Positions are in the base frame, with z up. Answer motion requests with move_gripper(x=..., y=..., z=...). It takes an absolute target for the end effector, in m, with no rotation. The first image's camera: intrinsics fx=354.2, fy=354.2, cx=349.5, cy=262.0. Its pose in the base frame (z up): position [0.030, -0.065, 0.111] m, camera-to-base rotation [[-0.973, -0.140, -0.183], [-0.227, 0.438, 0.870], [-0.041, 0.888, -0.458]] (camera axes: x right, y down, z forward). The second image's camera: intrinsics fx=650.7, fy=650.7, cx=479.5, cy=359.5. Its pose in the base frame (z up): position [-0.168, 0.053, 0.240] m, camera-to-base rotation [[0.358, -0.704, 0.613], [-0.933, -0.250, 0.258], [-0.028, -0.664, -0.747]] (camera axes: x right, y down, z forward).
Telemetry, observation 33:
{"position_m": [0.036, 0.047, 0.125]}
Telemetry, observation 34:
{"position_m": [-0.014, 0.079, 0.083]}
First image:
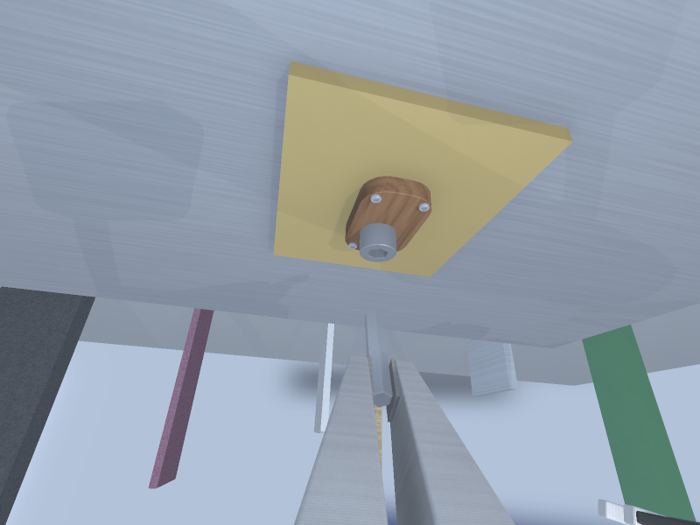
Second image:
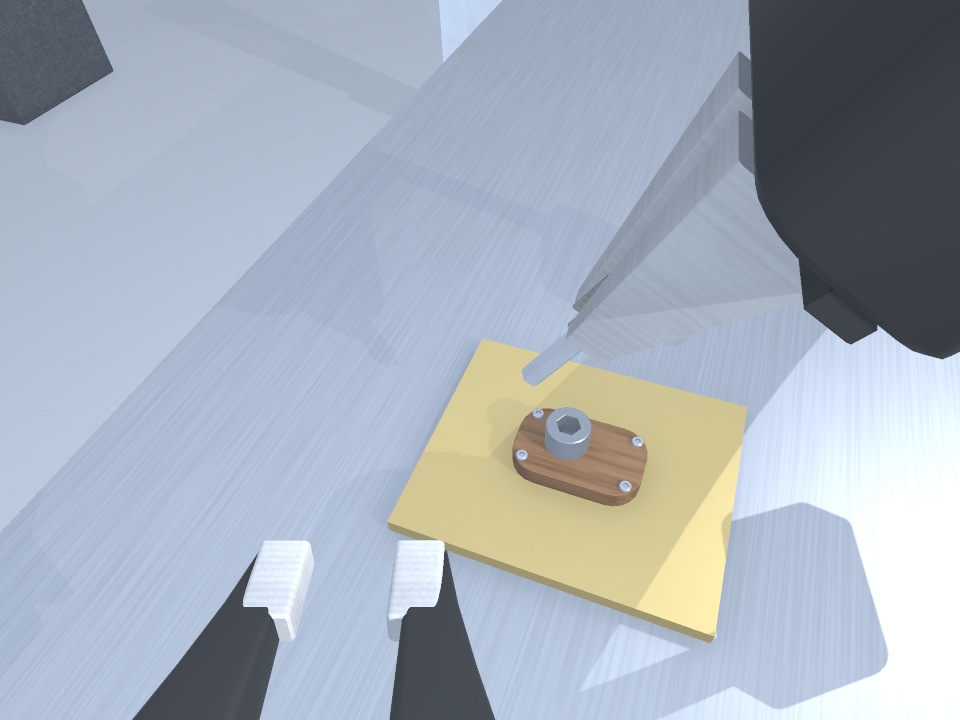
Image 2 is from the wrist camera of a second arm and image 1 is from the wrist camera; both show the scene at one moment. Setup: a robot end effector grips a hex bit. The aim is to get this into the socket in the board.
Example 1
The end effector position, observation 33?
[0.036, 0.047, 0.125]
